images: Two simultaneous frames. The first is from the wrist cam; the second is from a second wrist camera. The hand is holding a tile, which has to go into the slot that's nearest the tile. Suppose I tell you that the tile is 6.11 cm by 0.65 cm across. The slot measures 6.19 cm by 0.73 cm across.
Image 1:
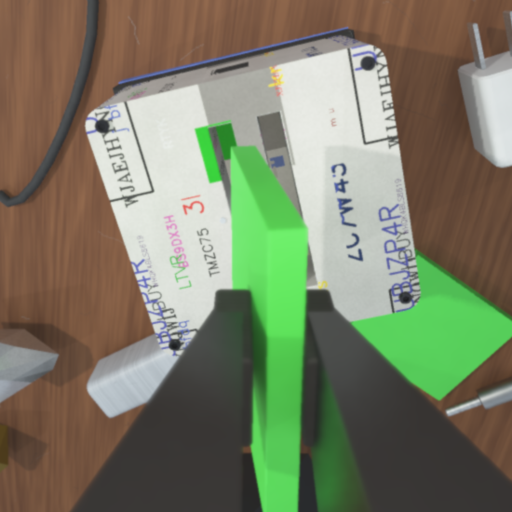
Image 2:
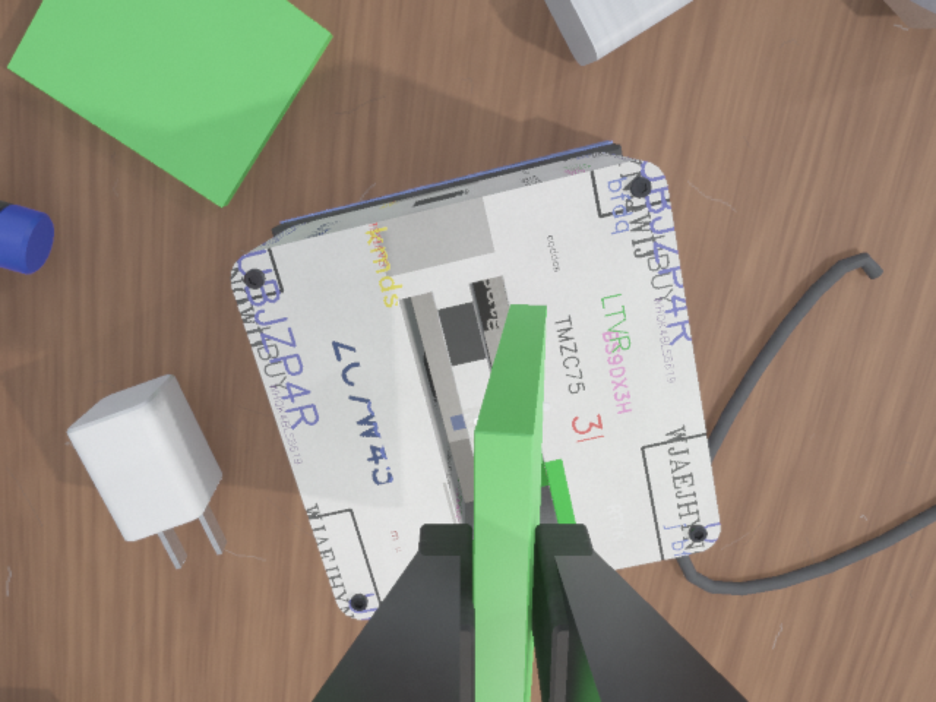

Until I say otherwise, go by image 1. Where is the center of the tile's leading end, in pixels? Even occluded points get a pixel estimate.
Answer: (243, 251)

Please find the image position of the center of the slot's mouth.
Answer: (242, 215)

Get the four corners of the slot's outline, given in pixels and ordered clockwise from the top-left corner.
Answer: (208, 128), (231, 122), (274, 294), (253, 298)

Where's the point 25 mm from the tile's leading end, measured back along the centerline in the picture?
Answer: (257, 300)

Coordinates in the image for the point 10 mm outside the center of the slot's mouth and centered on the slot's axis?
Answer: (243, 229)

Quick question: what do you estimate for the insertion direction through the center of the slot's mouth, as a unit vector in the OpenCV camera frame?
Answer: [0.00, -0.30, 0.95]

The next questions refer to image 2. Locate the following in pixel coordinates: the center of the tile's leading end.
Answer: (524, 459)

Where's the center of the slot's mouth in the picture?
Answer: (516, 412)

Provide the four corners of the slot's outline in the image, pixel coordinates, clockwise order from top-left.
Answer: (468, 283), (502, 275), (559, 529), (528, 535)

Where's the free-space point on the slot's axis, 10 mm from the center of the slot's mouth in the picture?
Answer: (519, 430)

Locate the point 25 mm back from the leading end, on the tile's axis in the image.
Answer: (515, 531)

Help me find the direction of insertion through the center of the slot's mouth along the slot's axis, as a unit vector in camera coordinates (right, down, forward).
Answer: [0.00, -0.28, 0.96]

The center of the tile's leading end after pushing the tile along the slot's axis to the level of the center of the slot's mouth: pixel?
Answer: (515, 411)

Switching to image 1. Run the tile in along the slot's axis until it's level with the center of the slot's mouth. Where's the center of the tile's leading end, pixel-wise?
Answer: (243, 216)

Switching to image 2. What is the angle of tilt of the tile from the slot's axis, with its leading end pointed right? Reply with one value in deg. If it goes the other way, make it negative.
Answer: 8

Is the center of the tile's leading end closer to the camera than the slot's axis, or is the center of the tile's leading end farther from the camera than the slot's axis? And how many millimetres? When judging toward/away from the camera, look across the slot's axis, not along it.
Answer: 0 mm

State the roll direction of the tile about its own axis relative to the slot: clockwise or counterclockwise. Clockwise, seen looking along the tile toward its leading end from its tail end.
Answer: clockwise

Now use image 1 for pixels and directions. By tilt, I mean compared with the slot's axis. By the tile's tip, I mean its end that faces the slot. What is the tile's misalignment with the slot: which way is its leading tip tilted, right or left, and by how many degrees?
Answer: Left, 8 degrees
